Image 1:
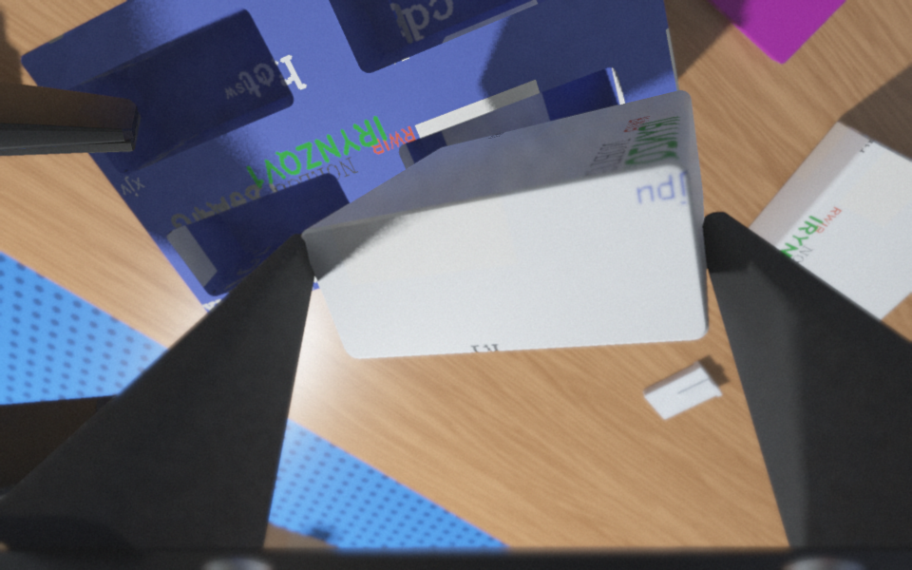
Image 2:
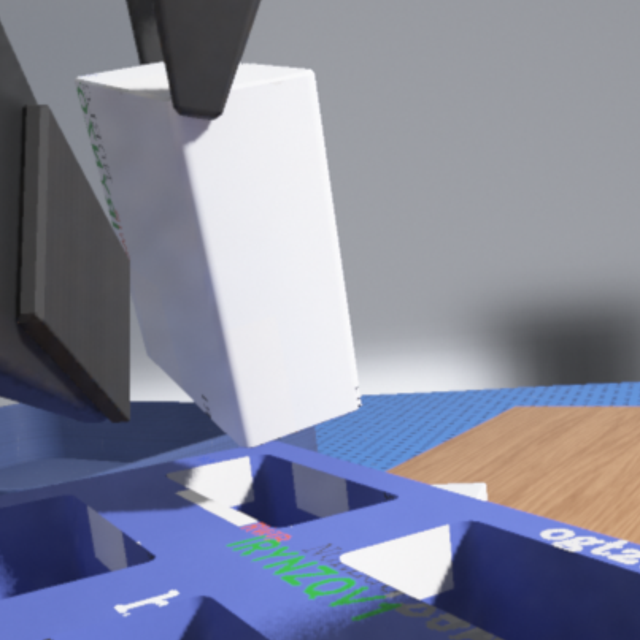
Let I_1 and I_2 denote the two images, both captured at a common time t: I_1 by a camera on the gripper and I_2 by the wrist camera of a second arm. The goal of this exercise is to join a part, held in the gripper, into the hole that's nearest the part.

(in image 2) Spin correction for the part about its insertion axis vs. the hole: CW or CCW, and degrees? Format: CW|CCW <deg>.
CCW 3.3
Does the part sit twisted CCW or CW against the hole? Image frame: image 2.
It sits twisted 3.3° CW.
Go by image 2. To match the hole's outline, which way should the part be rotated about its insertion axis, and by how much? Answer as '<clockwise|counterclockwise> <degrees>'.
counterclockwise 3.3
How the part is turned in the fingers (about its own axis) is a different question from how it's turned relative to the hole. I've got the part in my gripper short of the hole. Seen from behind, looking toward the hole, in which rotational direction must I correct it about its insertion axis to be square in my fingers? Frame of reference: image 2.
Clockwise
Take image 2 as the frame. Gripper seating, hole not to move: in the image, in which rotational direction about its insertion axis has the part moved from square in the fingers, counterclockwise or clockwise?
Counterclockwise
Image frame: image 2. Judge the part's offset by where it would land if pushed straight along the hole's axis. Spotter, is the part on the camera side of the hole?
No
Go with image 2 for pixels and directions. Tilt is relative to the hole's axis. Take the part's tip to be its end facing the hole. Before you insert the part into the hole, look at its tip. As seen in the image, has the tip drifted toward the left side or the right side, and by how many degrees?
The right side, 4.2 degrees
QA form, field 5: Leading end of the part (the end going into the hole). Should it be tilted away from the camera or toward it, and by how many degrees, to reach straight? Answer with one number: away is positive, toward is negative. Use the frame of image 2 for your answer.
-16.9°
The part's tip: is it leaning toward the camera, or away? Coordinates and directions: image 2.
away
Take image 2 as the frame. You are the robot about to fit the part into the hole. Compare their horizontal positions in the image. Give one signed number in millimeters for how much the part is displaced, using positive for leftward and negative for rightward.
+2.4 mm
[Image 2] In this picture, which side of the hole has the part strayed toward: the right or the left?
It has strayed toward the left.
